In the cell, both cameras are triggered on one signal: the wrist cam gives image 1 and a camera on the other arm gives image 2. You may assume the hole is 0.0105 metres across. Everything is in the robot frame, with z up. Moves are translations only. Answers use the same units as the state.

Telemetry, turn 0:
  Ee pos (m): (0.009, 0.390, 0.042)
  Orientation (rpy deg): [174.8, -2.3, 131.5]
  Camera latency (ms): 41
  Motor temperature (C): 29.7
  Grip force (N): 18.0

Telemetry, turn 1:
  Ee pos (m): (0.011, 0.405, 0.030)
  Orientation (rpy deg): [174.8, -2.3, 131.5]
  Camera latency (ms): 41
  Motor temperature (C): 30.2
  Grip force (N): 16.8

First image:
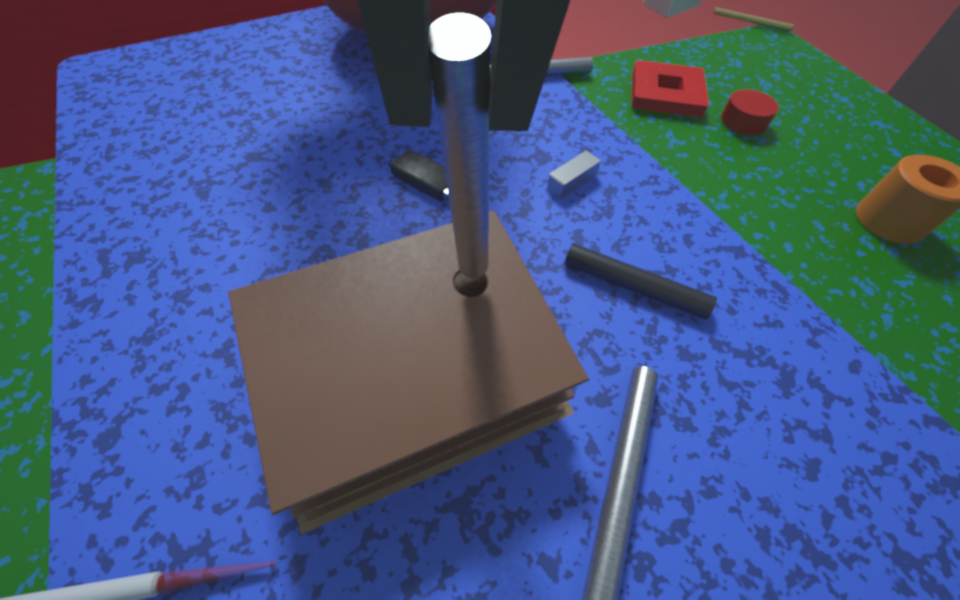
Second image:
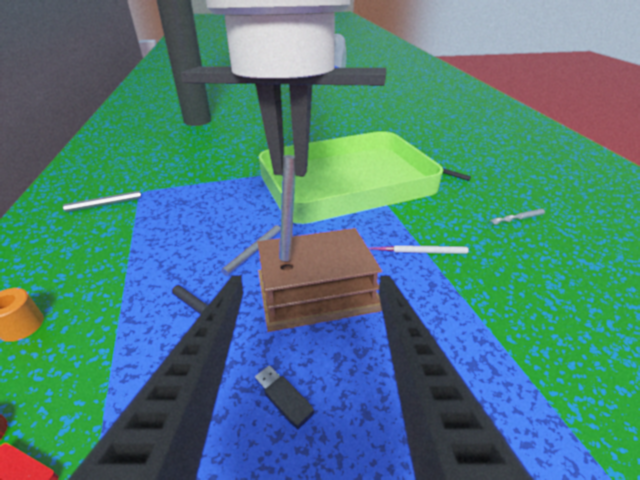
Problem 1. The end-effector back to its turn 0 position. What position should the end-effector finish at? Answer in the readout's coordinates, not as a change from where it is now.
(0.009, 0.390, 0.042)
